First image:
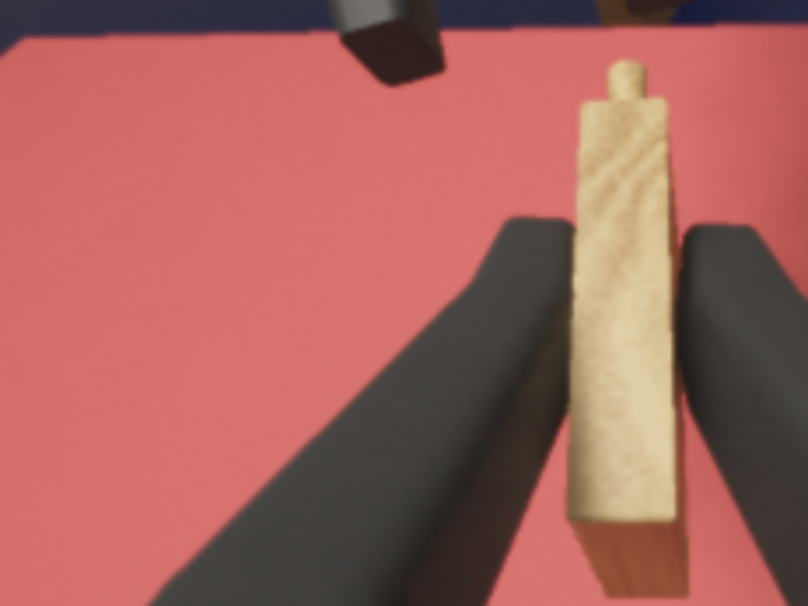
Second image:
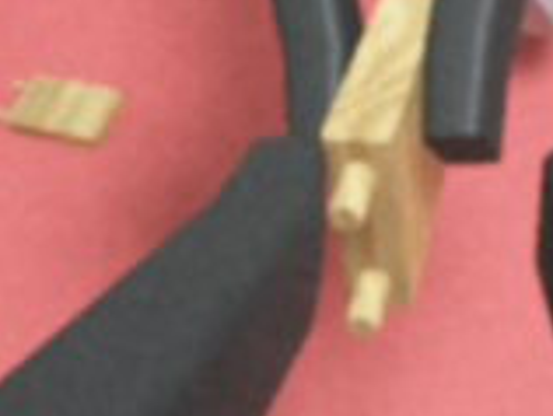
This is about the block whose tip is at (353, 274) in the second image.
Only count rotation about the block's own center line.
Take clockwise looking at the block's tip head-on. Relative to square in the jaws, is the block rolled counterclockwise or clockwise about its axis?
Clockwise
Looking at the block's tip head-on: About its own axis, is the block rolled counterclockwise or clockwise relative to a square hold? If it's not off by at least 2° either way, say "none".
Clockwise
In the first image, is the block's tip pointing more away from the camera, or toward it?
Away
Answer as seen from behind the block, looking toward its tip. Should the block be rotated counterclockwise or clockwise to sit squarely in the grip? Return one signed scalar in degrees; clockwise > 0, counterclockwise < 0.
8.4
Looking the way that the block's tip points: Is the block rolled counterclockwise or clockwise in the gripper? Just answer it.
Counterclockwise
